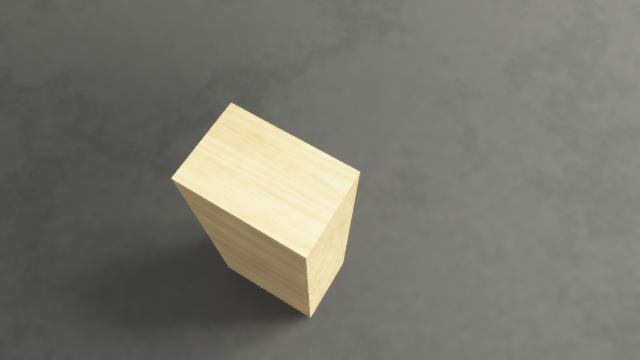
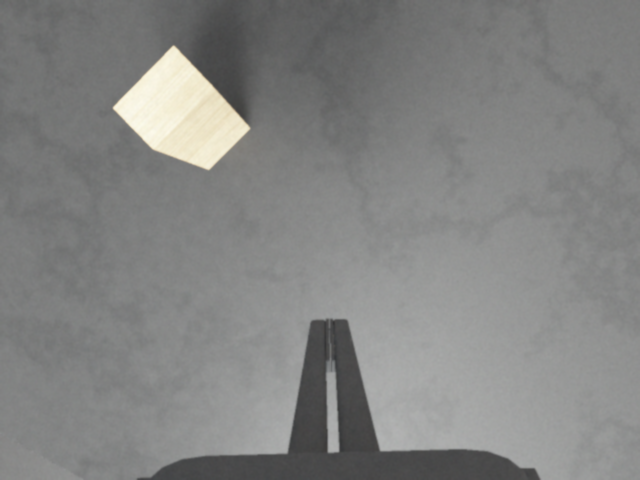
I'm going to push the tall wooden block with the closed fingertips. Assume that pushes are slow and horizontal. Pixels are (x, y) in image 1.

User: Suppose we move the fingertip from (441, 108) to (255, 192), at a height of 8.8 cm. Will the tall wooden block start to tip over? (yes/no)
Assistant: yes
